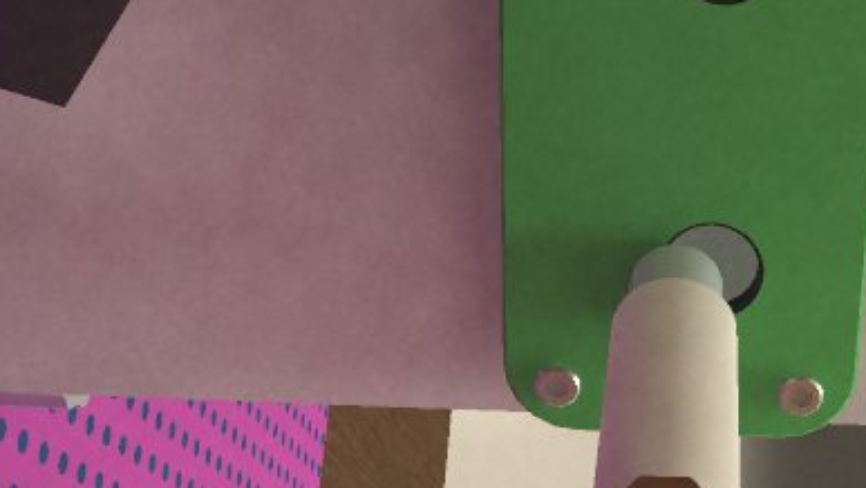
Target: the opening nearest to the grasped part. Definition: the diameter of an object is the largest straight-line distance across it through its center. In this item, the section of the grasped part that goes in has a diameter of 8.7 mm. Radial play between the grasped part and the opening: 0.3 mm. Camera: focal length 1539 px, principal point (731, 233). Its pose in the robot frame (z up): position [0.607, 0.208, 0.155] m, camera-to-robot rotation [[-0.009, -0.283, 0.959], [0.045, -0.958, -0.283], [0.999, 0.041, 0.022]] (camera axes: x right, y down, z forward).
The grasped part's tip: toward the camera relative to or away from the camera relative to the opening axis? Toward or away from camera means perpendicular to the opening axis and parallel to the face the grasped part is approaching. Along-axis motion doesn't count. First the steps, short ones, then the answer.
Tip at (676, 282), opening at (710, 271)
Gap along the axis ≈ 0.6 mm
Pushed straight in, it lands at (676, 280)
Its miss has a component of 9.6 px away from the camera
Scale that way ≈ 9.63 px/mm
Offset = 9.6 / 9.63 = 1.0 mm
Answer: Away
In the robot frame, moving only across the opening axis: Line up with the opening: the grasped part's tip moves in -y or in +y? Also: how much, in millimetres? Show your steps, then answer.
Move right ≈ 3.2 mm, along [0.00, 0.00, 1.00]
Move away from the camera ≈ -1.0 mm, along [0.10, -1.00, 0.00]
y: 3.2 × 0.0 + -1.0 × -1.0 = 1.0 mm
Answer: 1.0 mm +y
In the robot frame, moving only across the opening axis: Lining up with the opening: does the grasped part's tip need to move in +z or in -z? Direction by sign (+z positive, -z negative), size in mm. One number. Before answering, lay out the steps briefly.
Move right ≈ 3.2 mm, along [0.00, 0.00, 1.00]
Move away from the camera ≈ -1.0 mm, along [0.10, -1.00, 0.00]
z: 3.2 × 1.0 + -1.0 × 0.0 = 3.2 mm
Answer: 3.2
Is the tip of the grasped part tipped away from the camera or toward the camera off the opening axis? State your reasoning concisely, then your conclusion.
Tip at (676, 282)
30 mm back along its center line: (667, 476)
If it were straight, that would be at (665, 440)
The difference has a component of 36.3 px away from the camera
At about 11.28 px/mm, that's 36.3 / 11.28 = 3.2 mm
Its tail end leans asin(3.2 / 30) = 6° that way, so its tip points toward the camera
Answer: Toward
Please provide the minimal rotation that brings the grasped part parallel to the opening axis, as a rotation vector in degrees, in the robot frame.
[0, 0, -6]
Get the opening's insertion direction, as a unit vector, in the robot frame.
[1.00, 0.10, 0.00]
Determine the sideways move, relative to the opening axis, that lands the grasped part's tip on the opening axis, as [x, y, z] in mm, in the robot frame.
[-0.1, 1.0, 3.2]
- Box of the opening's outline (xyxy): [662, 227, 758, 315]
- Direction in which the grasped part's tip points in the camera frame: [-0.01, -0.47, 0.88]
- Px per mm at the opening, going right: 10.5
